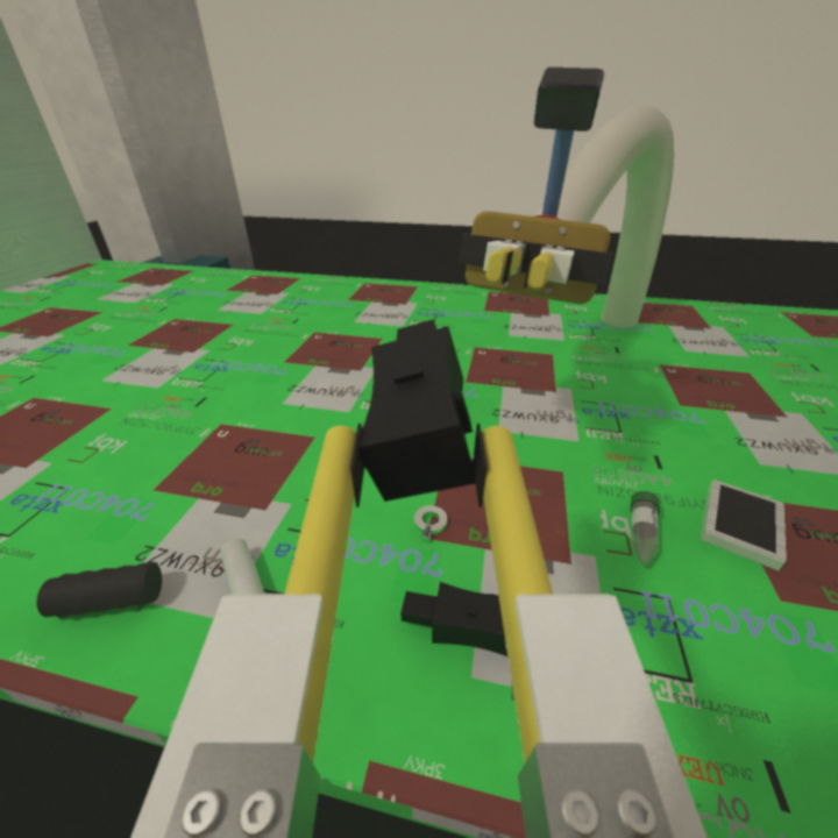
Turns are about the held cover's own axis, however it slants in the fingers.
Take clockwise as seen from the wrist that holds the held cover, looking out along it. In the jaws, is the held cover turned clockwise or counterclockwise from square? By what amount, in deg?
17 degrees counterclockwise

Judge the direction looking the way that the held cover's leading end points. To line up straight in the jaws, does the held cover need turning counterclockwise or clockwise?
Clockwise

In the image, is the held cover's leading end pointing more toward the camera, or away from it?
Away
